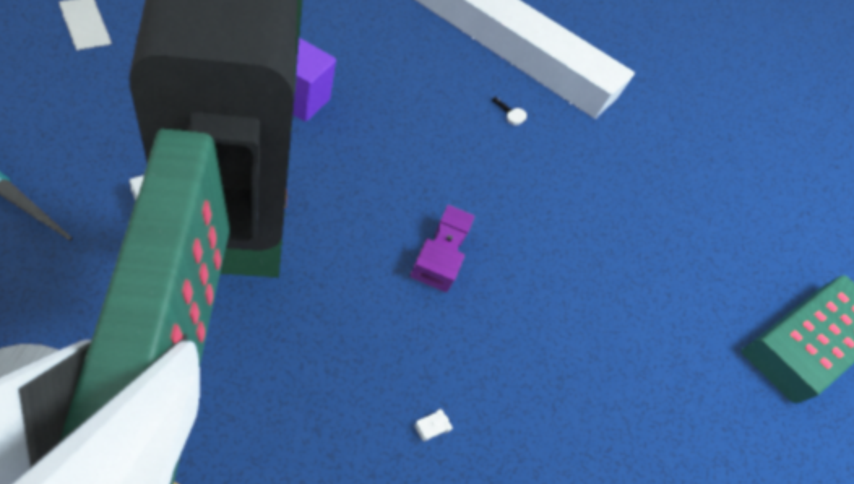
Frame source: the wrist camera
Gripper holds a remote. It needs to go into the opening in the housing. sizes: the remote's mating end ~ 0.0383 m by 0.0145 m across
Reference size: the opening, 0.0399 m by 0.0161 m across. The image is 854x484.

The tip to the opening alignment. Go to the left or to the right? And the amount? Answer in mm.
right, 8.5 mm
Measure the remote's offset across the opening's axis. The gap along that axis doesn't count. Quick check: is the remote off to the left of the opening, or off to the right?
It's off to the left.
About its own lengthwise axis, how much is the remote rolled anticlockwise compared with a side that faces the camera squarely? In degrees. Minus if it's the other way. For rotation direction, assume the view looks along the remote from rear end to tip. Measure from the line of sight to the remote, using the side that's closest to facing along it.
19.9
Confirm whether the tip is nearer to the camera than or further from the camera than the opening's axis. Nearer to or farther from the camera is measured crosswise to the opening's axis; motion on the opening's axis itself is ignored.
nearer
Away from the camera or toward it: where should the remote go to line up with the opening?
Away from it
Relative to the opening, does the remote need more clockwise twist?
Yes.
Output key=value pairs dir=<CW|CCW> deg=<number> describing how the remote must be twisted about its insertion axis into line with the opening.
dir=CW deg=4.7
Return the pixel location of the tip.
[196, 187]
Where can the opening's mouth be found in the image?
[225, 197]
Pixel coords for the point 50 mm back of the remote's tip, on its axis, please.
[156, 341]
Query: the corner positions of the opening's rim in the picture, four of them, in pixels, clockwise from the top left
[191, 140], [252, 146], [252, 241], [203, 238]
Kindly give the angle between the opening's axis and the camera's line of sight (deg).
47.8 degrees
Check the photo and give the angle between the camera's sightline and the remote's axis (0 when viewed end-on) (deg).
49.0 degrees
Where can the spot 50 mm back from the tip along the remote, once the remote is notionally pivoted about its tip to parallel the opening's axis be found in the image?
[177, 342]
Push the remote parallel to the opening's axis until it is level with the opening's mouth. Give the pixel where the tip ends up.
[197, 179]
